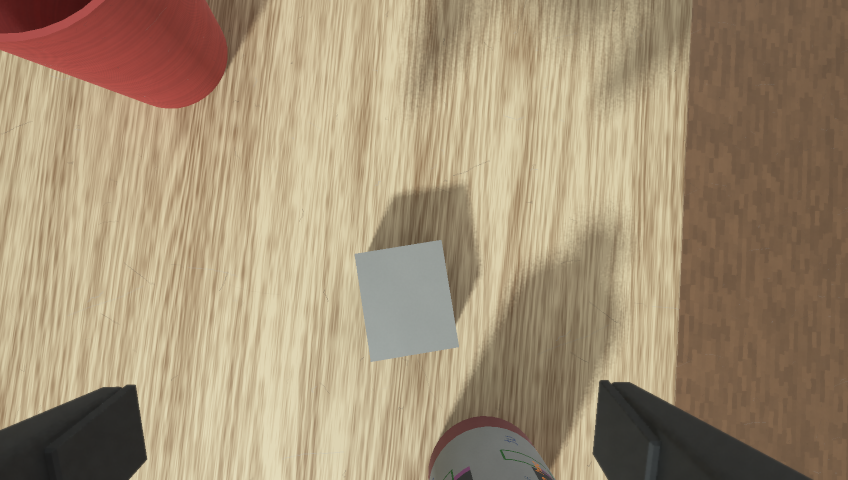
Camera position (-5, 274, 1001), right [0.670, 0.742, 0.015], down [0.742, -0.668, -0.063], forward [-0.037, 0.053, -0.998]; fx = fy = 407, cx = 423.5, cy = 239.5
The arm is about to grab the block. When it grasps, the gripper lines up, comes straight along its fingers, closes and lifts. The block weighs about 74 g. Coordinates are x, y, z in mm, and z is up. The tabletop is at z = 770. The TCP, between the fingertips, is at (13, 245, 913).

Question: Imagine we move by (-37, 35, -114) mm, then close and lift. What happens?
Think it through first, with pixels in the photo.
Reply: Open fingertips: (304, 229) and (495, 228)
Their height above the table: 29 mm
Way in: clear.
The fingers overlap it by 13 mm from their tips.
They meet a corner or a slope.
That's too steep for friction to hold.
Answer: It slips out as the fingers close.

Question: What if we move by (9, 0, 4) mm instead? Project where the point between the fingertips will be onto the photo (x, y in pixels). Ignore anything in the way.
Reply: (397, 460)

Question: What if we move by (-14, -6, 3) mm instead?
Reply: (302, 395)

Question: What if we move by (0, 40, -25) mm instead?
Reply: (490, 284)

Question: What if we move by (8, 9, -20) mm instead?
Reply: (426, 390)
